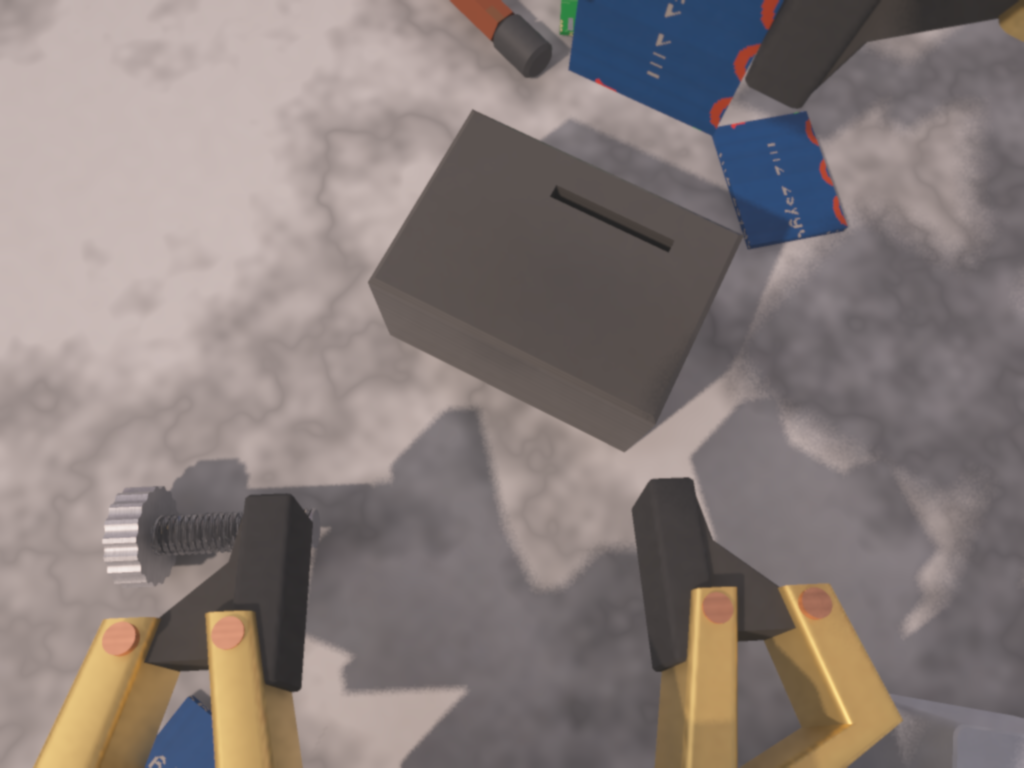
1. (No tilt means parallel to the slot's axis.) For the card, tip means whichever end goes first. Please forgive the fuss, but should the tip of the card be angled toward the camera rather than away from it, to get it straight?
Yes

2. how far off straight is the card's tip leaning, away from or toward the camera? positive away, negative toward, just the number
+3°

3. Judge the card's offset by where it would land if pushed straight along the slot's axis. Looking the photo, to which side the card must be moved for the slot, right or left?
Right

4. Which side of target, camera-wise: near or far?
Far.

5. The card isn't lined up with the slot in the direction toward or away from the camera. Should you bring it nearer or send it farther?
Nearer

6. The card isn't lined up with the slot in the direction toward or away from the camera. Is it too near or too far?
Too far
